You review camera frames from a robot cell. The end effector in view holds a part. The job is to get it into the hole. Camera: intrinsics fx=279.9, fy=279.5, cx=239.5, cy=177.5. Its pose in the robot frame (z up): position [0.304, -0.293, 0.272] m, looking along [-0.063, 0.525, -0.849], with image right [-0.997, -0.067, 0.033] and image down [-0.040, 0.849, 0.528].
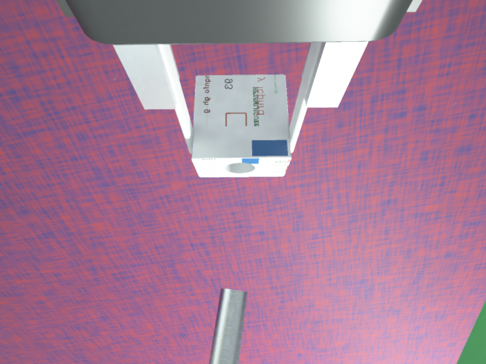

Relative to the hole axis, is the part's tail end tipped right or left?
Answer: Left
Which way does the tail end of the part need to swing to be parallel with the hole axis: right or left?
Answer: Right
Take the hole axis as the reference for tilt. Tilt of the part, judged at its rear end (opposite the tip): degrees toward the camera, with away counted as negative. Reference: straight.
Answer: 5.4°
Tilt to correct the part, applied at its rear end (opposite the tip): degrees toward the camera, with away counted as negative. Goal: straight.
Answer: -5.4°
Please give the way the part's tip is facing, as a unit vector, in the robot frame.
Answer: [-0.13, -0.56, -0.82]
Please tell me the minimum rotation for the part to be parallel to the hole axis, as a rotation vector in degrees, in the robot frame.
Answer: [-5, -7, 6]
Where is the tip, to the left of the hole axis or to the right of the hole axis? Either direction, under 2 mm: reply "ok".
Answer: Left
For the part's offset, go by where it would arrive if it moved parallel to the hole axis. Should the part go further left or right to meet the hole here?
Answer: right
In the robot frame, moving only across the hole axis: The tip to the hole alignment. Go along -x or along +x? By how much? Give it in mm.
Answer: 3.2 mm -x
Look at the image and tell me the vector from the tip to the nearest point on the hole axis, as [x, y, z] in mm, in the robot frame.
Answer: [-3.2, -3.6, 2.8]
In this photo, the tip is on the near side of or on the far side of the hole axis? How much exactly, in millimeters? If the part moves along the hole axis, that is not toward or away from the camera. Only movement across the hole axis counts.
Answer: 4.3 mm to the far side
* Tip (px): (234, 290)
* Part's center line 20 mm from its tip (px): (228, 333)
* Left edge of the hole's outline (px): (224, 168)
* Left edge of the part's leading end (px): (220, 288)
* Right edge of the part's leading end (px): (247, 292)
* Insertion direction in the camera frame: [-0.01, -0.95, 0.32]
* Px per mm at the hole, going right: 1.7
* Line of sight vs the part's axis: 88.0°
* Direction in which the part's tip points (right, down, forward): [0.14, -0.90, 0.40]
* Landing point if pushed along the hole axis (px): (234, 170)
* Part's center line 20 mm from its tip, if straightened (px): (234, 333)
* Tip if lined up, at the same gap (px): (241, 290)
